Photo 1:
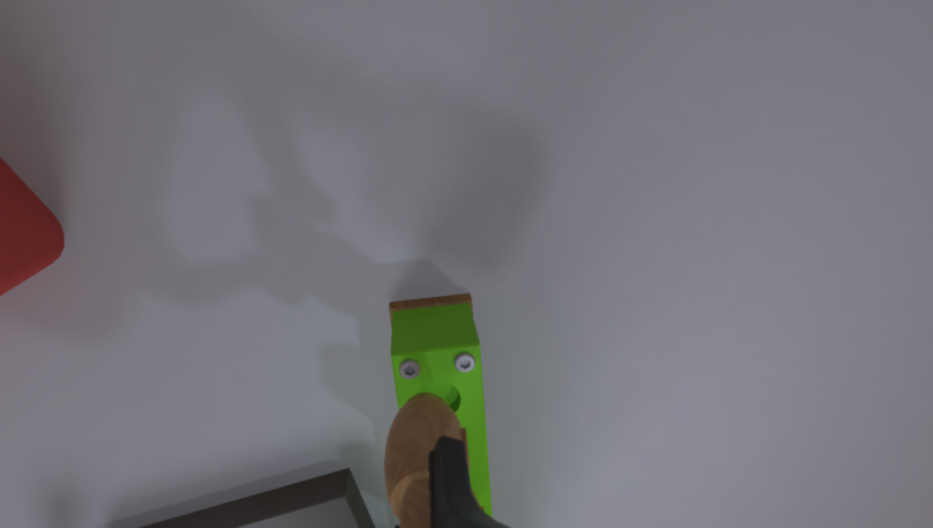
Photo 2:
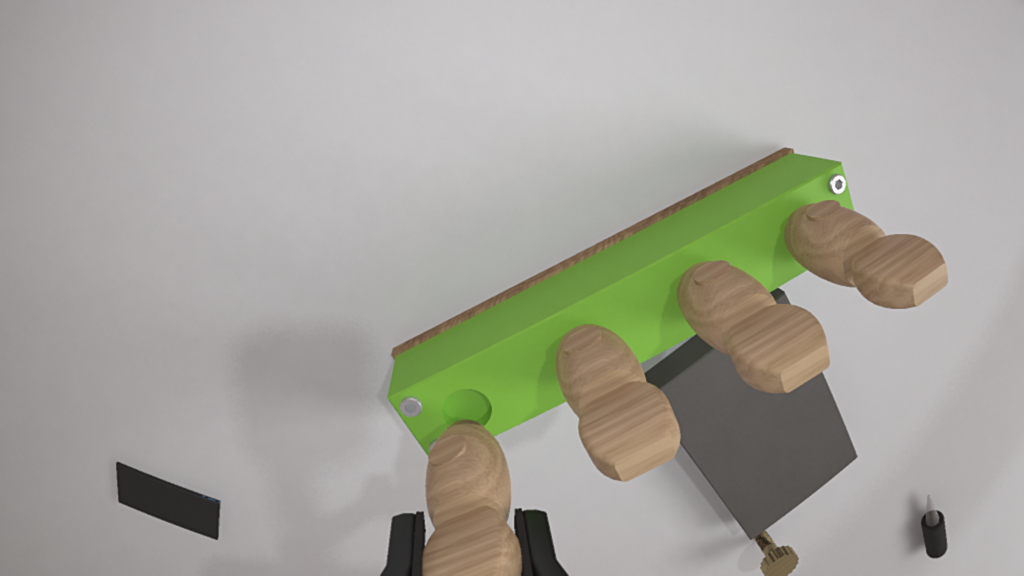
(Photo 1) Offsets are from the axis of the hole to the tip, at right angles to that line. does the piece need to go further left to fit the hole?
no
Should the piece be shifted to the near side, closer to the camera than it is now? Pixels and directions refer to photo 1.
No
